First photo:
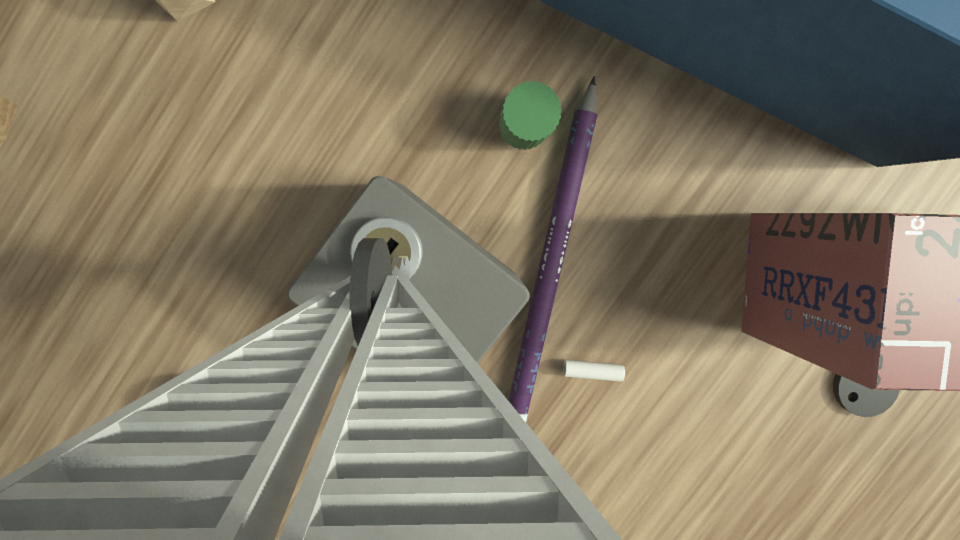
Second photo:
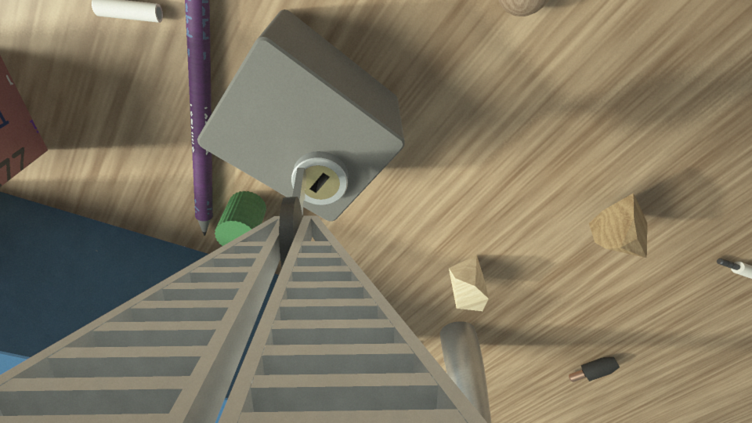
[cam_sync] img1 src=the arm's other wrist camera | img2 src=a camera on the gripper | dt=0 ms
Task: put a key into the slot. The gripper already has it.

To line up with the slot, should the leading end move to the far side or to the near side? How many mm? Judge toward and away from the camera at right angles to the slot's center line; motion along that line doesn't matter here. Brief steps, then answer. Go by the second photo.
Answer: Leading end at (302, 174), slot at (319, 182)
Gap along the axis ≈ 0.3 mm
Pushed straight in, it lands at (302, 173)
Its miss has a component of 5.7 px to the near side
Scale that way ≈ 2.45 px/mm
Offset = 5.7 / 2.45 = 2.3 mm
=> 2.3 mm to the far side
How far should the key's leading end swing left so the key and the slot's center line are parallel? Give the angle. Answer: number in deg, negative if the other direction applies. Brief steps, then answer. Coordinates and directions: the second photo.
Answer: Leading end at (302, 174)
30 mm back along its center line: (294, 226)
If it were straight, that would be at (289, 230)
The difference has a component of 4.9 px right
At about 3.65 px/mm, that's 4.9 / 3.65 = 1.3 mm
Its rear end leans asin(1.3 / 30) = 2° that way, so its leading end points left
=> -2
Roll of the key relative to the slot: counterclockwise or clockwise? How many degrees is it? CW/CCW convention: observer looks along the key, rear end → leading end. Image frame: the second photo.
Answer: 38° counterclockwise
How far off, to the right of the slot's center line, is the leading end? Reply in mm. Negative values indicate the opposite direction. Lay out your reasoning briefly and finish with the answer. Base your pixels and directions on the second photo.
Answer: Leading end at (302, 174), slot at (319, 182)
Gap along the axis ≈ 0.3 mm
Pushed straight in, it lands at (302, 173)
Its miss has a component of 18.4 px left
Scale that way ≈ 2.96 px/mm
Offset = 18.4 / 2.96 = 6.2 mm
=> -6.2
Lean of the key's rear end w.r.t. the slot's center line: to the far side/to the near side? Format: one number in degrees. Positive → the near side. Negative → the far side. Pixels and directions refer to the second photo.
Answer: +4
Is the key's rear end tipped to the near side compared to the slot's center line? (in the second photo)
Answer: yes
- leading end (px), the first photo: (405, 266)
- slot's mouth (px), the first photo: (385, 252)
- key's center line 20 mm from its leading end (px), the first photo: (390, 279)
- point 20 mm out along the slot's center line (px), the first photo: (371, 259)
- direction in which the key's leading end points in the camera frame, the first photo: [0.04, -0.16, 0.99]
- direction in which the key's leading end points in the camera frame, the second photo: [-0.08, -0.56, 0.83]
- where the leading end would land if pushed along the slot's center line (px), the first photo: (405, 266)
